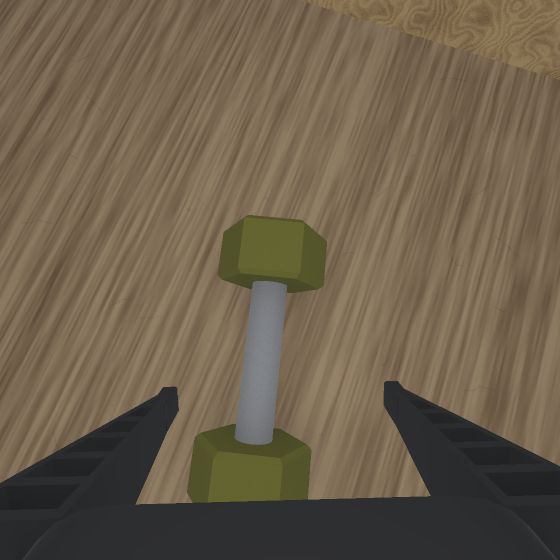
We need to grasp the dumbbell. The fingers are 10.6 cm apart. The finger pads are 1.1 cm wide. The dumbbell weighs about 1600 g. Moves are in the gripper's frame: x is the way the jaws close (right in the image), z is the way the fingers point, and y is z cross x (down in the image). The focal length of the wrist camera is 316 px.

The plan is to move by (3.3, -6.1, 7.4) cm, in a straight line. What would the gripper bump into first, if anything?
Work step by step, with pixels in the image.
Path of the gripper's tip: (281, 396) to (323, 261)
Height above the table: 7.7 cm to 2.9 cm
After 7.8 cm, a finger hits the dumbbell at (234, 278).
Answer: The dumbbell

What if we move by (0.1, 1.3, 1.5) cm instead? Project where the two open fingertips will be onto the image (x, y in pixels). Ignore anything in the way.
(189, 406) and (375, 401)
